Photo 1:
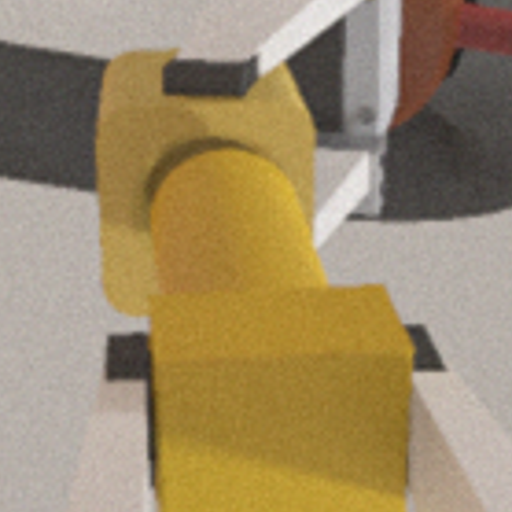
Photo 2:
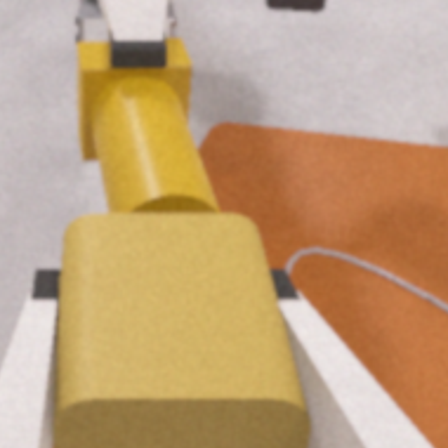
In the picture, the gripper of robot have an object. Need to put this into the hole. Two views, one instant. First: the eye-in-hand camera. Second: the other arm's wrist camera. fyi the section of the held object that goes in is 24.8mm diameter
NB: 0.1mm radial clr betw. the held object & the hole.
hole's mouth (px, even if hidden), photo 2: [162, 285]
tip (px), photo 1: [224, 218]
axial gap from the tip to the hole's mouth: 13.3 mm
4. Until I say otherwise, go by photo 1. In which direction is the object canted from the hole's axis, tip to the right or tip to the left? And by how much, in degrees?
left, 1.5 degrees
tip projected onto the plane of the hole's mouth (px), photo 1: [220, 193]
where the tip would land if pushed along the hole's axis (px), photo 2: [174, 279]
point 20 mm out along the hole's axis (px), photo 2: [156, 227]
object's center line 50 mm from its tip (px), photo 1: [263, 379]
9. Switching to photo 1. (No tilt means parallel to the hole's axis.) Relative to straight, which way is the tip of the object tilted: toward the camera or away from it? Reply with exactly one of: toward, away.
toward
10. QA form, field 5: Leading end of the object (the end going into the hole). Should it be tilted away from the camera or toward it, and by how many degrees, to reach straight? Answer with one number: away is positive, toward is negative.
6.0°
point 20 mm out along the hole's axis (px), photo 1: [217, 247]
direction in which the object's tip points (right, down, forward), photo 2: [0.10, 0.50, -0.86]
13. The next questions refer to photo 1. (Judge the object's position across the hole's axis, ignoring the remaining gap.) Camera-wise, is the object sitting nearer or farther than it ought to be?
nearer
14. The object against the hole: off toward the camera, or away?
toward the camera
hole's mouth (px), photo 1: [211, 207]
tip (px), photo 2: [169, 239]
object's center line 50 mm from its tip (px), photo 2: [137, 120]
